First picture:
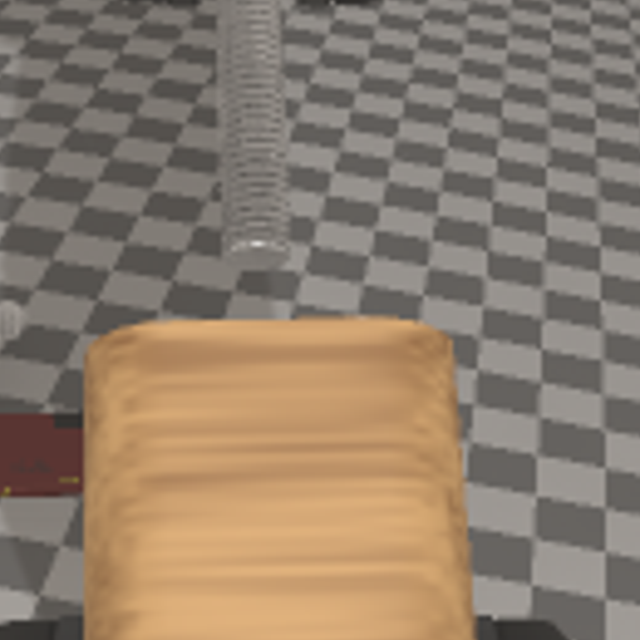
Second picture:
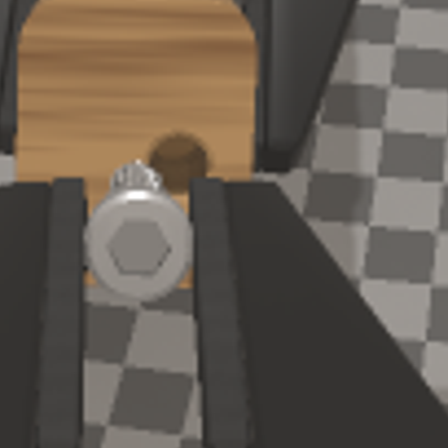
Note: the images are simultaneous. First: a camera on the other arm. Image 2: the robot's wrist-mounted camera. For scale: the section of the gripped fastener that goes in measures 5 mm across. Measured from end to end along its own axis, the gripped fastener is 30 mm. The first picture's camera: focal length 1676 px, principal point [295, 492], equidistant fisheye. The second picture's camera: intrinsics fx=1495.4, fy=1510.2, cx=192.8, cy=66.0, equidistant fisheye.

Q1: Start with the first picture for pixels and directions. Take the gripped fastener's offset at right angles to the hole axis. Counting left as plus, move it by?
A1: 4.3 mm
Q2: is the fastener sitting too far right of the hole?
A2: yes
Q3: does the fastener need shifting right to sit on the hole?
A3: no
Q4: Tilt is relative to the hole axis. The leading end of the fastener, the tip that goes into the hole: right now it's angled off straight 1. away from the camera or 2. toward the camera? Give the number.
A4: 1
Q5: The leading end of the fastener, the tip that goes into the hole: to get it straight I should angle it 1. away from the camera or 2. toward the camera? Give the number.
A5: 2
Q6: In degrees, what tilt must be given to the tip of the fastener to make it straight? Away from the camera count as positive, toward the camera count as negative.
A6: -5.1°
